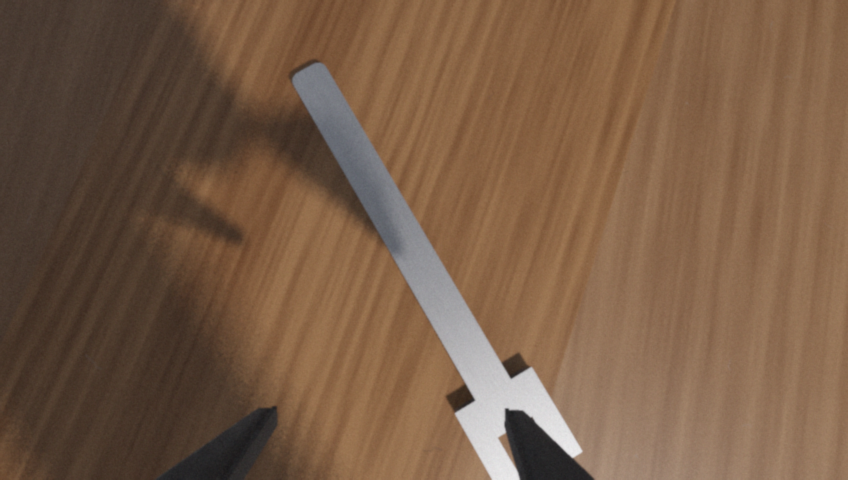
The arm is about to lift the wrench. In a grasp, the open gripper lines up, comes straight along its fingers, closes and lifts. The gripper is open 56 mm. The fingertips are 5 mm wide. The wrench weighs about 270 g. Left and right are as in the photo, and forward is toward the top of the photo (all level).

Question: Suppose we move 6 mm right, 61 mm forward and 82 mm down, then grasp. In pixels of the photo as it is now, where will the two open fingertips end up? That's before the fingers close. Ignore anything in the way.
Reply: [353, 227] and [488, 227]

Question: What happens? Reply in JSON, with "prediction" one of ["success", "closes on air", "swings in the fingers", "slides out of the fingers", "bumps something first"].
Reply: {"prediction": "closes on air"}
